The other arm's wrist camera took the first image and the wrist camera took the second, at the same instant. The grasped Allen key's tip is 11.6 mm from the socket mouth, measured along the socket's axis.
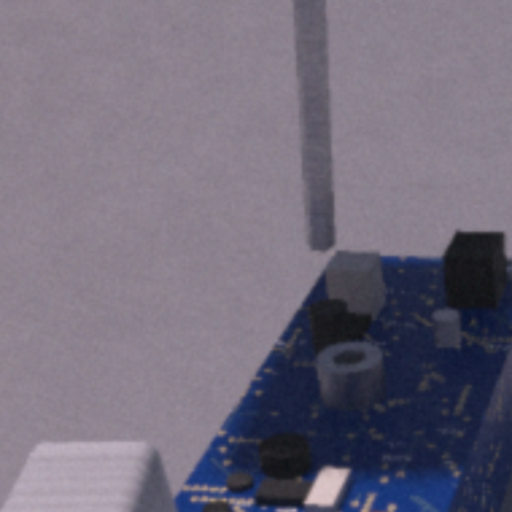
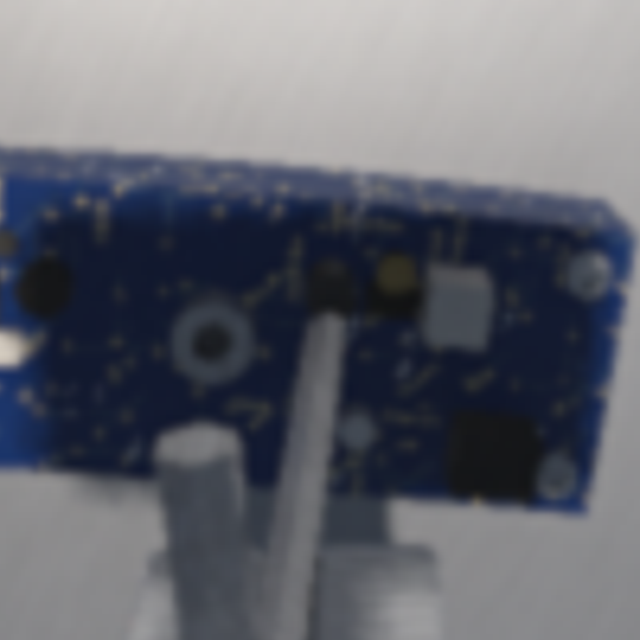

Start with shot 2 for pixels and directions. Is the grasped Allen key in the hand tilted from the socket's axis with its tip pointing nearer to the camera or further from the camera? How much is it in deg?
Nearer, 6.0 degrees
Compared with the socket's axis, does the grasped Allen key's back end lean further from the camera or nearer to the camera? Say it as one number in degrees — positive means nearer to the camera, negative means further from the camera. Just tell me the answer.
-6.0
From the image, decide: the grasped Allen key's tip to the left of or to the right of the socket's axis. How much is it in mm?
Right, 13 mm
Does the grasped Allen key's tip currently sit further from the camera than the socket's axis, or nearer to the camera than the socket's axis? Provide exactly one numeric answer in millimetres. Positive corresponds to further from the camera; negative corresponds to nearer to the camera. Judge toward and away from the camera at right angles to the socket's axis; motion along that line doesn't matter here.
-6
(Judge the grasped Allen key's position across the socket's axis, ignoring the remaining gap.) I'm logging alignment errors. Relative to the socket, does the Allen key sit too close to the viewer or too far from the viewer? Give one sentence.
It sits too close to the viewer.
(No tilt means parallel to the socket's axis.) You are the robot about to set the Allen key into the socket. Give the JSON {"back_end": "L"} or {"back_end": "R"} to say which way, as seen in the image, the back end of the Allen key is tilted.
{"back_end": "L"}
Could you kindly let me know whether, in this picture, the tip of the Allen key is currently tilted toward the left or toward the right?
The tip is tilted toward the right.
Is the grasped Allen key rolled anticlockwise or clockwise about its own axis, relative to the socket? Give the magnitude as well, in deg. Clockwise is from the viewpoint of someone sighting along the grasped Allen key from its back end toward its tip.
Can't tell exactly from this view: probably between 26.0 degrees clockwise and 14.0 degrees anticlockwise. I'd look again from closer, or from another side.
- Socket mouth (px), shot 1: [349, 357]
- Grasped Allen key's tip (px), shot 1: [320, 245]
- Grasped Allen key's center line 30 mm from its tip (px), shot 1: [311, 47]
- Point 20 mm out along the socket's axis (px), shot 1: [332, 226]
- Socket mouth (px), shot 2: [212, 343]
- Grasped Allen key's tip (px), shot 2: [327, 330]
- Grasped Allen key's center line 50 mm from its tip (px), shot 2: [289, 587]
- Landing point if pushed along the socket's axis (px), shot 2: [325, 300]
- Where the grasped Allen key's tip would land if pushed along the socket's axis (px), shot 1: [330, 317]
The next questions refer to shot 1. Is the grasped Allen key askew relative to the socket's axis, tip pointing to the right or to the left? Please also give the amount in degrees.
Left, 4.5 degrees
